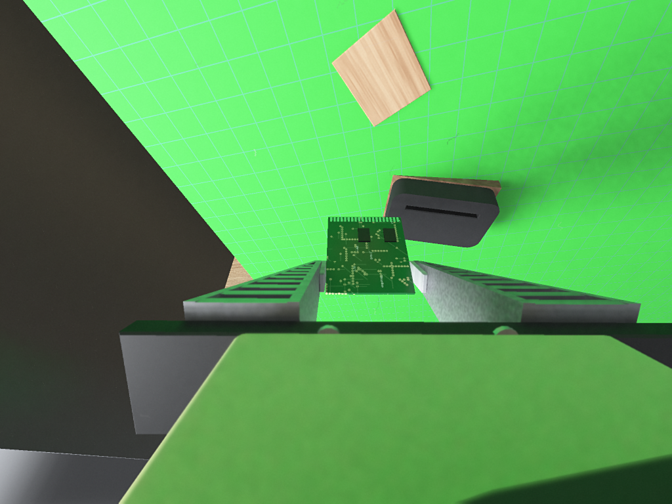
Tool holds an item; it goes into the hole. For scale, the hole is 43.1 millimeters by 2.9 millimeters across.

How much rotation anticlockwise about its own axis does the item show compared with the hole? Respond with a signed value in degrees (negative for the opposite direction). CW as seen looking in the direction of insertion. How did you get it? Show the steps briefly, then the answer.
Across its leading end, its midline runs from (328, 217) to (400, 217)
Matched to the hole, that would run from (328, 216) to (399, 219)
So it's rolled about 3° anticlockwise
Final answer: 3

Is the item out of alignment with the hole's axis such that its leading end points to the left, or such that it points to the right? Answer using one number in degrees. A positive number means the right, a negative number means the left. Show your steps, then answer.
Leading end at (364, 217)
50 mm back along its center line: (370, 292)
If it were straight, that would be at (356, 292)
The difference has a component of 13.7 px to the right
At about 2.12 px/mm, that's 13.7 / 2.12 = 6.5 mm
Its back end leans asin(6.5 / 50) = 7° that way, so its leading end points to the left
Final answer: -7

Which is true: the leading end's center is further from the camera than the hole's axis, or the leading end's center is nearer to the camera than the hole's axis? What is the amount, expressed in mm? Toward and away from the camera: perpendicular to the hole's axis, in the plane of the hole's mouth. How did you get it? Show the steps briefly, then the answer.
Leading end at (364, 217), hole at (442, 212)
Gap along the axis ≈ 13.7 mm
Pushed straight in, it lands at (365, 201)
Its miss has a component of 14.0 px nearer to the camera
Scale that way ≈ 1.24 px/mm
Offset = 14.0 / 1.24 = 11.3 mm
Final answer: nearer, 11.3 mm

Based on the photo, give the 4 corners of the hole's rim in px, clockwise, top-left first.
(406, 205), (479, 215), (477, 218), (405, 209)

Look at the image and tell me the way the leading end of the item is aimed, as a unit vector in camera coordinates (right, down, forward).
[0.01, -0.78, 0.63]

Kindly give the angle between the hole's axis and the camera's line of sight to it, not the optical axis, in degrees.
44°
